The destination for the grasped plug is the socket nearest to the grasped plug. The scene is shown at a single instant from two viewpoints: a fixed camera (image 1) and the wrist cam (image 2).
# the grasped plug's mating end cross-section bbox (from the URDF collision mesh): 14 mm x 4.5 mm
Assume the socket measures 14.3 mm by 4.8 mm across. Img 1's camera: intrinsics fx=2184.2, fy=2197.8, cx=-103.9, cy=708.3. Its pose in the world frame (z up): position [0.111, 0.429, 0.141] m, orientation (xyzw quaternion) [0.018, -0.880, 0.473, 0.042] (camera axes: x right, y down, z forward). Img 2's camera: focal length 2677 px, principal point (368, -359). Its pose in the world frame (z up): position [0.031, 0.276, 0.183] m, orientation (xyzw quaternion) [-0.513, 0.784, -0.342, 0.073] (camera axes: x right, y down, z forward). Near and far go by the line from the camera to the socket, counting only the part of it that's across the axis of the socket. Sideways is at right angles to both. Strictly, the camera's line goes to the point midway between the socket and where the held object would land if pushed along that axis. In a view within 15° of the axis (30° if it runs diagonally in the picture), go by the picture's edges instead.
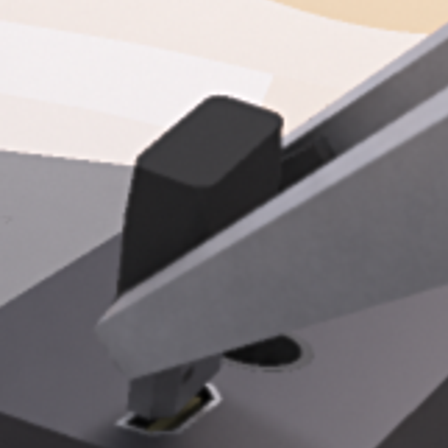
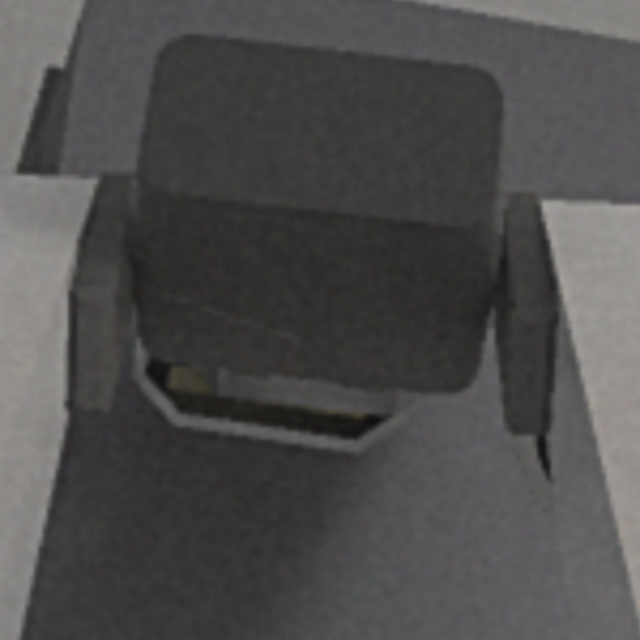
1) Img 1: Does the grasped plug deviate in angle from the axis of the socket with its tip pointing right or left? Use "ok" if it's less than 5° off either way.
ok
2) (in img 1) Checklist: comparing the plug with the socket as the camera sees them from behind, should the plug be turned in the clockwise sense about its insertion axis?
No
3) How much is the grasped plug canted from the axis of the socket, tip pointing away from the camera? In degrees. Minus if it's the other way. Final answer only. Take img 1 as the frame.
11.4
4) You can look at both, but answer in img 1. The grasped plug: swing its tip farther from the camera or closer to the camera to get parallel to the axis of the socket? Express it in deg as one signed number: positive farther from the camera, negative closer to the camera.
-11.4
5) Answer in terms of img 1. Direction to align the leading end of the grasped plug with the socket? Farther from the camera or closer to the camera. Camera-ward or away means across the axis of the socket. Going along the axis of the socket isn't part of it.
closer
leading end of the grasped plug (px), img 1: (178, 386)
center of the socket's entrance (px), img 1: (174, 407)
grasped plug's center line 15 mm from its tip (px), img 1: (194, 263)
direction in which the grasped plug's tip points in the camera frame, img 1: [-0.02, 0.71, 0.70]
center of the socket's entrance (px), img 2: (271, 386)
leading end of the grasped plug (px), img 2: (310, 369)
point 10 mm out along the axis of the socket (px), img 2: (311, 310)
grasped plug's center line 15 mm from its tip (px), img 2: (316, 253)
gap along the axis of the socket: 1.5 mm
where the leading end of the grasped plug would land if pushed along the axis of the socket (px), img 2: (304, 380)
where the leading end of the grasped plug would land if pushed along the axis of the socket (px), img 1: (176, 399)
